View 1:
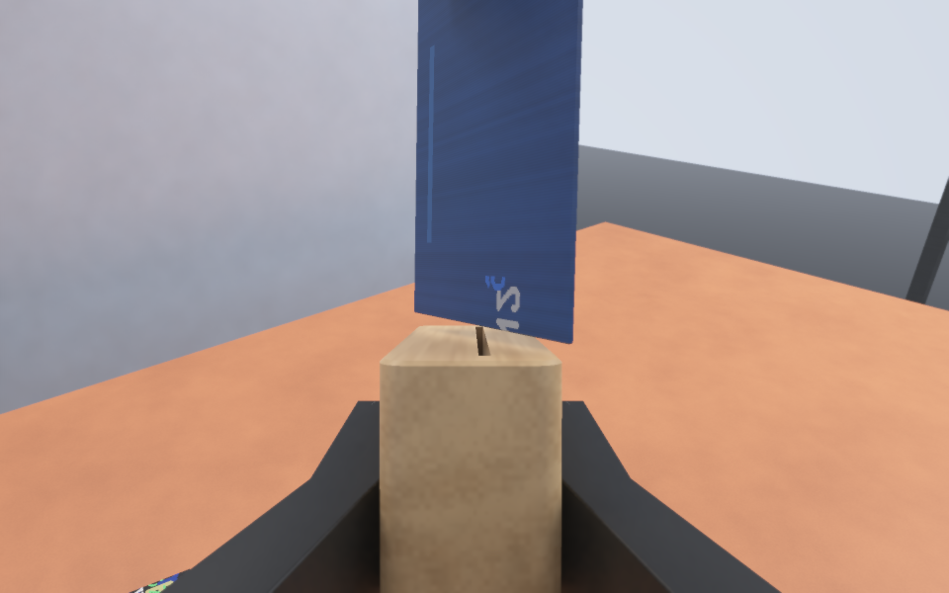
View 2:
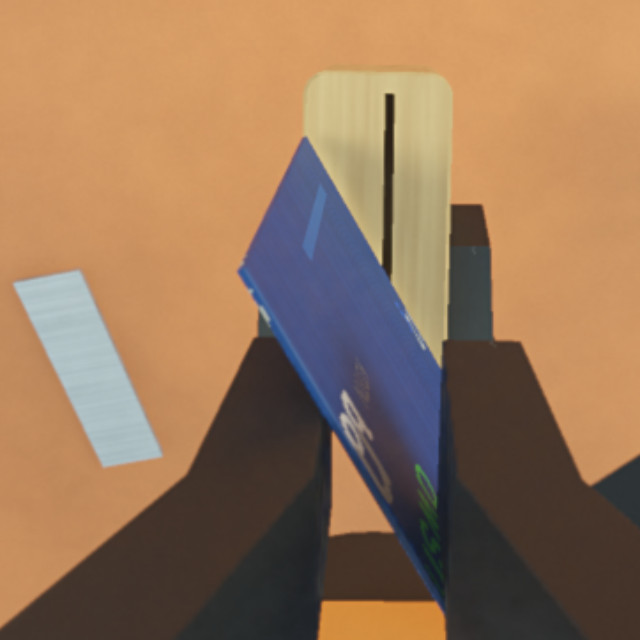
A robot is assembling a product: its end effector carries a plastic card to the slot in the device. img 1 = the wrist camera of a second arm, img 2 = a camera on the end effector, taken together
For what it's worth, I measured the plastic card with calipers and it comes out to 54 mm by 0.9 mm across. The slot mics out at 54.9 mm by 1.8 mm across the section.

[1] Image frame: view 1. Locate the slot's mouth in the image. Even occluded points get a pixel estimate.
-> [481, 337]
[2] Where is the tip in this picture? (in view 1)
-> [476, 325]
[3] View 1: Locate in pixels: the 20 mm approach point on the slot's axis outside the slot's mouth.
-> [481, 232]
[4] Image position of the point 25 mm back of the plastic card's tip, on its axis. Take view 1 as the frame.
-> [479, 189]
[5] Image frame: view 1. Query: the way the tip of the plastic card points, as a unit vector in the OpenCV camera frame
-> [-0.02, 1.00, 0.06]
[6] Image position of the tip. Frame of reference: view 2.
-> [381, 270]
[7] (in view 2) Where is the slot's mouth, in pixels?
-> [387, 249]
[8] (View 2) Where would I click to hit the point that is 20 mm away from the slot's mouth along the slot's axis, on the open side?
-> [386, 275]
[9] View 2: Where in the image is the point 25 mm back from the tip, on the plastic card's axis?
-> [382, 314]
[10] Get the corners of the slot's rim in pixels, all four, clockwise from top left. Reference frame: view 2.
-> [384, 96], [395, 96], [389, 395], [379, 395]
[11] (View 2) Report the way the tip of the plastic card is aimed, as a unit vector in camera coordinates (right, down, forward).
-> [-0.03, -0.17, 0.99]
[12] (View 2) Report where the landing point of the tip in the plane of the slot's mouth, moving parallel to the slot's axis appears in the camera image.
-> [381, 267]
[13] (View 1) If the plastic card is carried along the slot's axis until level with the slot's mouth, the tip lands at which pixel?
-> [476, 339]
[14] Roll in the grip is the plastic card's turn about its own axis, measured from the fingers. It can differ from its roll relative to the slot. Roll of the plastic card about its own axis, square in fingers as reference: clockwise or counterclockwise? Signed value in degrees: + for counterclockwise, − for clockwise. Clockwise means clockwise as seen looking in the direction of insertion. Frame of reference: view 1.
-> 29.9
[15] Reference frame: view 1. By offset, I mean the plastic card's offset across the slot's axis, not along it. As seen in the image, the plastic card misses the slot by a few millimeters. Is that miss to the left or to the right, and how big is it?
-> To the left, 0.9 mm
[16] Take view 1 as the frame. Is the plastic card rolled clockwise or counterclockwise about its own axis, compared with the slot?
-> counterclockwise
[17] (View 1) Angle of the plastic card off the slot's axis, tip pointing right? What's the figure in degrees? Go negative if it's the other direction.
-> -1.1
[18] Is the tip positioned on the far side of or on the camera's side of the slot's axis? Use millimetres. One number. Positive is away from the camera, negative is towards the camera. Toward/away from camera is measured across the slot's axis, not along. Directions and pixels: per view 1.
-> -3.3
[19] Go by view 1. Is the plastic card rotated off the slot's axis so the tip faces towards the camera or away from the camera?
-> away
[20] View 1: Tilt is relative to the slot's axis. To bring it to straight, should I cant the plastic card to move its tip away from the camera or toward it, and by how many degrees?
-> Tip toward the camera, 2.0°
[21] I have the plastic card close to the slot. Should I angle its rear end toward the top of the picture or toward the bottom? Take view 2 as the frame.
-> Top
